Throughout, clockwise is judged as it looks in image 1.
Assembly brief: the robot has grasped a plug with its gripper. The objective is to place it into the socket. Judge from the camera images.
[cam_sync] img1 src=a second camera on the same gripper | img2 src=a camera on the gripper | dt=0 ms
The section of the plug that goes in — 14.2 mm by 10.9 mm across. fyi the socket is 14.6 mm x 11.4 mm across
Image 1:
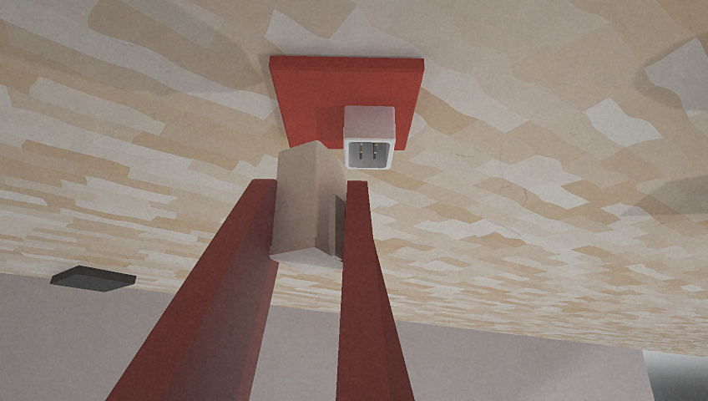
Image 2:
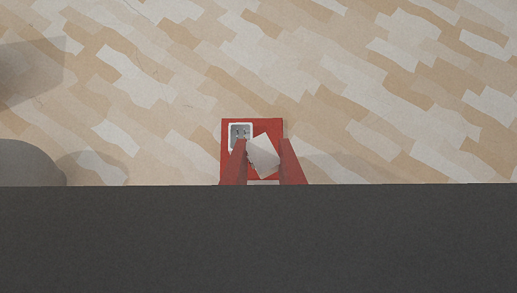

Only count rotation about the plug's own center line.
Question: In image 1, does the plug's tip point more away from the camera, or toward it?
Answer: away
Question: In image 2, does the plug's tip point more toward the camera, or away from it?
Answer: away
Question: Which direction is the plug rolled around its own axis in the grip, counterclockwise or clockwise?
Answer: counterclockwise
